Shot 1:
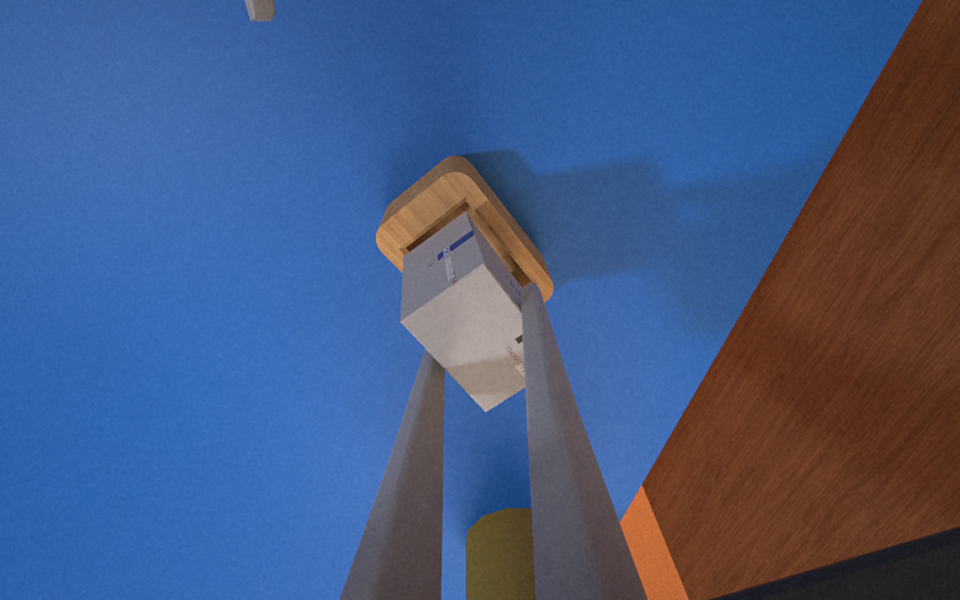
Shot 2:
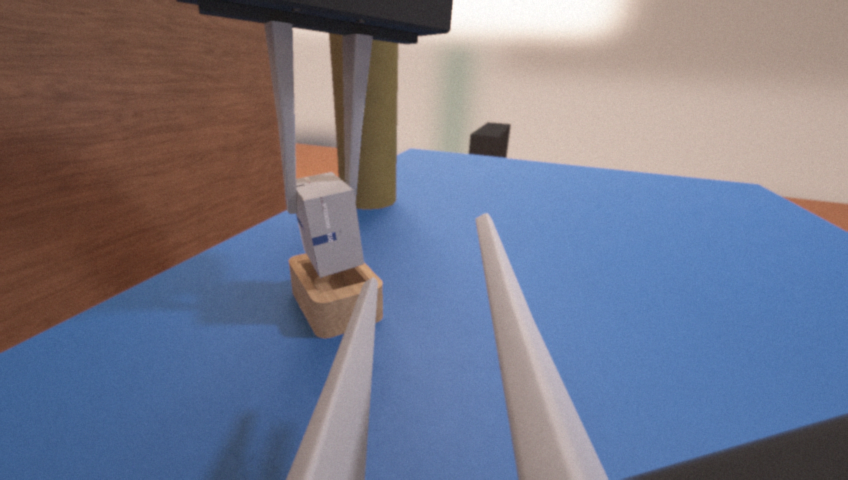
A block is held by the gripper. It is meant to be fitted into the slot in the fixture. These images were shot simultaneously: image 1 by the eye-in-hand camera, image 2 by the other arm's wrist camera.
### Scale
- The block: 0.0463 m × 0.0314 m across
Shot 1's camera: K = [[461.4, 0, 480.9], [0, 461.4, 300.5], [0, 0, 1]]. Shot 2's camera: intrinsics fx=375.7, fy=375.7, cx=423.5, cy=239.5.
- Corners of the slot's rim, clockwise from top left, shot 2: (300, 261), (342, 252), (367, 279), (320, 291)
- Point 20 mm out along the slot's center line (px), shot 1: (471, 288)
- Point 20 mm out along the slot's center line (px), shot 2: (330, 246)
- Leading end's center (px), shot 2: (332, 257)
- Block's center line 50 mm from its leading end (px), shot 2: (320, 192)

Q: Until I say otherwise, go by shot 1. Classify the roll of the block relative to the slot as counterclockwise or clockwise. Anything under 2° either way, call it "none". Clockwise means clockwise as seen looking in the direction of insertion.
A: Clockwise

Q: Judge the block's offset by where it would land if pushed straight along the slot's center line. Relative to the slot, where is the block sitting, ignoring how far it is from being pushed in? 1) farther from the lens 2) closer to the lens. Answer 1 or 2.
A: 2

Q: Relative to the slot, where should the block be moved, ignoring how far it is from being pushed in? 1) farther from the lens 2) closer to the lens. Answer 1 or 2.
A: 1
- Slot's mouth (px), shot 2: (332, 270)
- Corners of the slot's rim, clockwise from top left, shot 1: (405, 249), (466, 202), (532, 283), (474, 322)

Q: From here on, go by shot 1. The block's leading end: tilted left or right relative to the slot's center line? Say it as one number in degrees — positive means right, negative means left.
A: -5
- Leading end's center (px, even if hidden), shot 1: (467, 275)
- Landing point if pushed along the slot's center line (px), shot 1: (466, 262)

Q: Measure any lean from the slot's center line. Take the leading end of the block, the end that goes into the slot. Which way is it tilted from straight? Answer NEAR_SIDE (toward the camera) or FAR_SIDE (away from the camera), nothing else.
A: FAR_SIDE
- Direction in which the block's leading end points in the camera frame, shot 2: [0.05, 0.89, 0.46]
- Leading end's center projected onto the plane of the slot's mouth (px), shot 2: (333, 271)
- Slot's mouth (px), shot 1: (470, 266)
